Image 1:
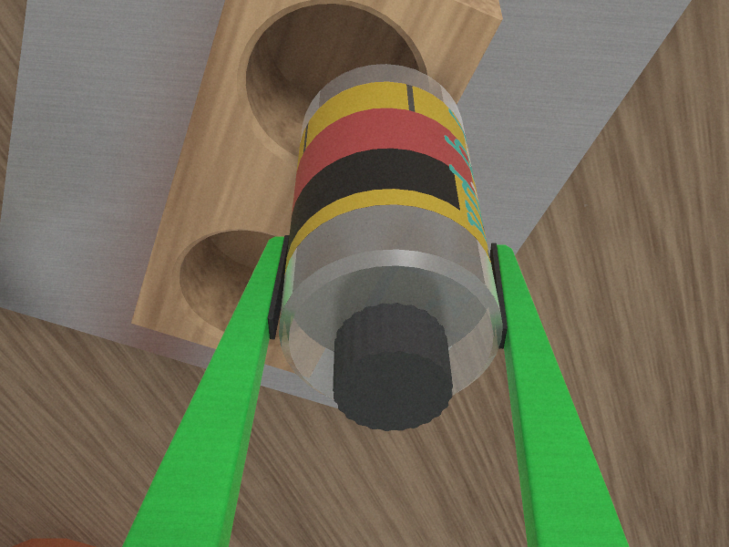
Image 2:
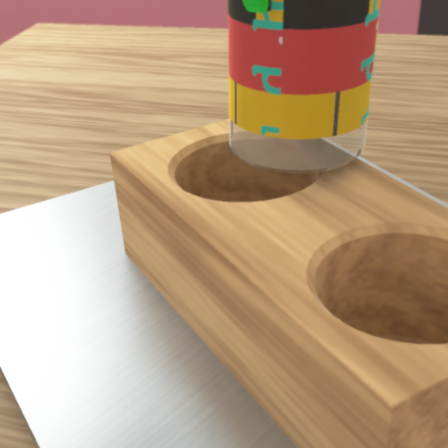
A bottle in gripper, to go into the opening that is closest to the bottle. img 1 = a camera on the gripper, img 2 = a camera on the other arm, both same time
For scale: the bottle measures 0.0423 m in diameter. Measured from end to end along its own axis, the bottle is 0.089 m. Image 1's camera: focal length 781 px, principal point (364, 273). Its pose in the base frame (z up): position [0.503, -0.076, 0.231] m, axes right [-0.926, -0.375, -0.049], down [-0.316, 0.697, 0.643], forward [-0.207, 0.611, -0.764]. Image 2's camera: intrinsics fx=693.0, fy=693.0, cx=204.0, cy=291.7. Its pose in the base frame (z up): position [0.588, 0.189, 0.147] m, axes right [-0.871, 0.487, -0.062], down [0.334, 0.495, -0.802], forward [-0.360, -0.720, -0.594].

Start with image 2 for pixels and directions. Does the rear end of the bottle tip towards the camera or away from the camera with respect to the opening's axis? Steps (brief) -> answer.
If it were straight, the bottle would be seen about 65° from end-on
It's seen about 68° from end-on
Its rear end leans 68 - 65 = 3° away from the camera, so its leading end points towards the camera
Answer: away
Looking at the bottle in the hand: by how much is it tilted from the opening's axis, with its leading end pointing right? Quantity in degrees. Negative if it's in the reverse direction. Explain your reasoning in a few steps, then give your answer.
Leading end at (296, 148)
30 mm back along its center line: (300, 51)
If it were straight, that would be at (297, 53)
The difference has a component of 3.1 px right
At about 3.45 px/mm, that's 3.1 / 3.45 = 0.9 mm
Its rear end leans asin(0.9 / 30) = 2° that way, so its leading end points left
Answer: -2
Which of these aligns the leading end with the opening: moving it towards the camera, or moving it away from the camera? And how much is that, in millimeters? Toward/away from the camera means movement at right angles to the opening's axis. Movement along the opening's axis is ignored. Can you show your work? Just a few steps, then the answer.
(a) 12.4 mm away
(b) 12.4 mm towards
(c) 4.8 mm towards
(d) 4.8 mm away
Image 2: leading end at (296, 148), opening at (245, 163)
Image 1: leading end at (382, 136), opening at (332, 94)
Let g be the gap along the axis, d the offset away from image 2's camera, and s the offset to the right in image 2
s ≈ 16.0 mm
In image 2 it looks 4.1 mm out along the axis: 0.9 g + 0.44 d - 0.02 s = 4.1
In image 1 it looks 8.3 mm out along the axis: 0.46 g - 0.62 d + 0.63 s = 8.3
Solving: g = 2.6 mm, d = 4.8 mm
Answer: c
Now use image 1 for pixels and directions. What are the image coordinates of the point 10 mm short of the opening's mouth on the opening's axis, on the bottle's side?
(329, 113)
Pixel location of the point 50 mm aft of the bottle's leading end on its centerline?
(387, 255)
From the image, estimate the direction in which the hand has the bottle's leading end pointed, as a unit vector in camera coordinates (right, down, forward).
[0.00, -0.64, 0.76]
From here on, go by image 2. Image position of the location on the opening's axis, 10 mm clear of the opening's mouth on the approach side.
(244, 134)
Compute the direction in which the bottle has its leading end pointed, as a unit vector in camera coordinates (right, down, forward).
[0.03, 0.83, 0.56]
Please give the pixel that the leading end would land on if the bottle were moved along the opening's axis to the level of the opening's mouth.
(296, 155)
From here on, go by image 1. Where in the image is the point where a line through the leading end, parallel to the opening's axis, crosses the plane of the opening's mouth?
(382, 131)
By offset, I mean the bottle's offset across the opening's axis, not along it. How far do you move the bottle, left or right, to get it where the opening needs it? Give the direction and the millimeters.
14.0 mm left
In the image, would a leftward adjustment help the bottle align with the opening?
Yes
